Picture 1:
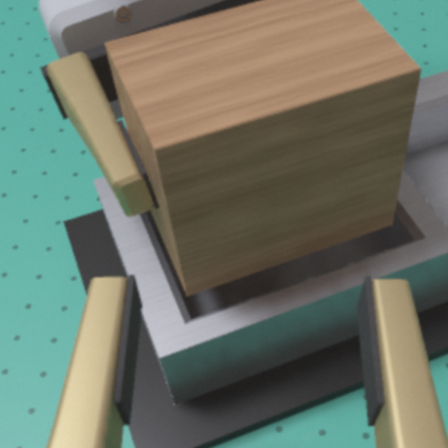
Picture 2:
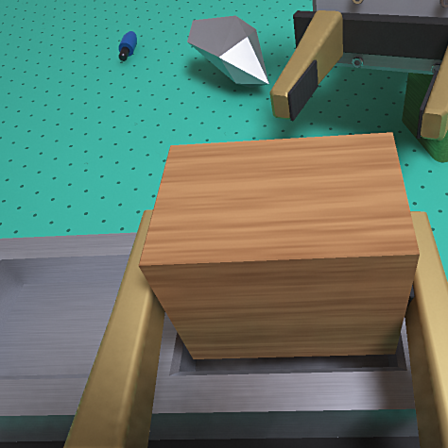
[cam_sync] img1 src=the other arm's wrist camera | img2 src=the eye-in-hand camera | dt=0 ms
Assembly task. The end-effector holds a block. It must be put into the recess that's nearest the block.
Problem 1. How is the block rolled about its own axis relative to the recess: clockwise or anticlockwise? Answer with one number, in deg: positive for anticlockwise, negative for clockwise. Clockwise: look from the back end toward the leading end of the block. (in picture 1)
0

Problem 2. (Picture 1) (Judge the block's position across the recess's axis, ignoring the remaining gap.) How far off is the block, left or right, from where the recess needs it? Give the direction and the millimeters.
2.3 mm left

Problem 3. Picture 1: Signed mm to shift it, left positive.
-2.3 mm

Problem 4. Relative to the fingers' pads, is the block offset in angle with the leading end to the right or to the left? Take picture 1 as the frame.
left
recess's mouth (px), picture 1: x=273, y=215
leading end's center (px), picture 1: x=264, y=210
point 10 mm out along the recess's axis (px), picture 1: x=272, y=189
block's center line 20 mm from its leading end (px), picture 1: x=261, y=154
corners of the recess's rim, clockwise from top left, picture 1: x=140, y=197, x=341, y=133, x=415, y=235, x=190, y=315
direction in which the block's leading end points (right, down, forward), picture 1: [0.05, 0.57, 0.82]
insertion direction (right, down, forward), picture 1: [0.05, 0.57, 0.82]
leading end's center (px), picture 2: x=292, y=298
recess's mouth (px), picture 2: x=286, y=299
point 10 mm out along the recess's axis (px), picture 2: x=284, y=282
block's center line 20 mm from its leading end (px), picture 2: x=287, y=261
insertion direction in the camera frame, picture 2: [0.08, 0.64, 0.76]
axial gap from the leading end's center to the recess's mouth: 2.0 mm
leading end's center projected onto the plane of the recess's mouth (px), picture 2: x=293, y=302
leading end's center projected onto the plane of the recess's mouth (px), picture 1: x=264, y=215

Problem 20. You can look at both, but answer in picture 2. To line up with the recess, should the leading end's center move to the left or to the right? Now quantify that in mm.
left, 1.9 mm

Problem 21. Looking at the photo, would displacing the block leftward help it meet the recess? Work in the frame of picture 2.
Yes
